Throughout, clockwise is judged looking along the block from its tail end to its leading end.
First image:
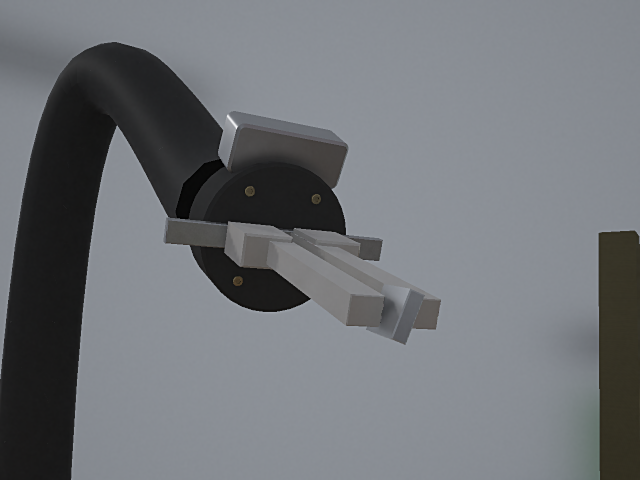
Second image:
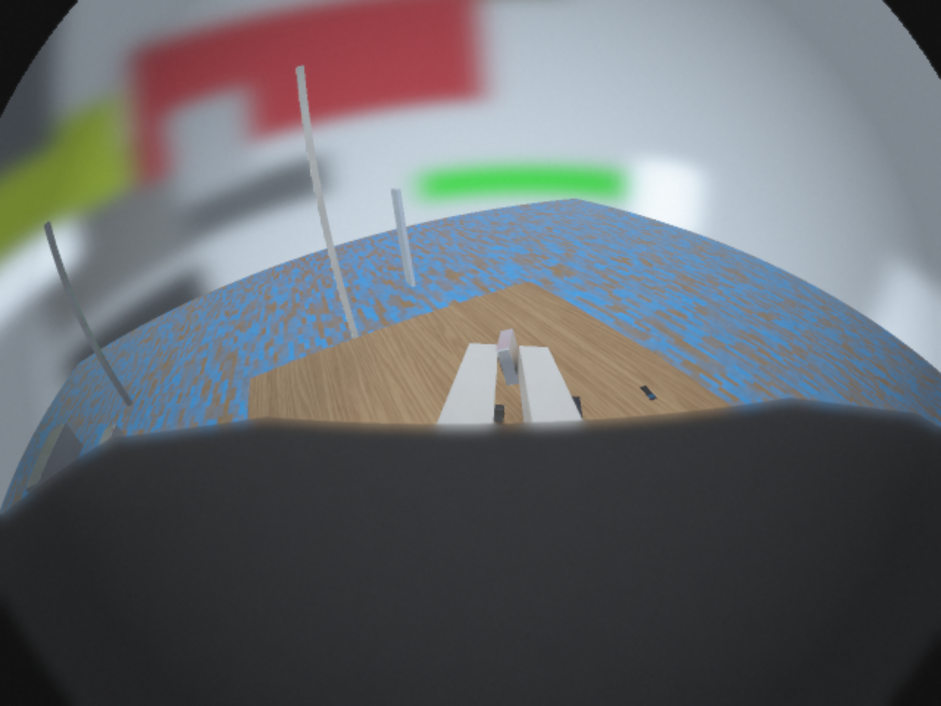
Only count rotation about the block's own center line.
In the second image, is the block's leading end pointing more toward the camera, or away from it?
away
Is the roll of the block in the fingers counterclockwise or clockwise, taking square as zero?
counterclockwise
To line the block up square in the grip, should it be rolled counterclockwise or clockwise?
clockwise
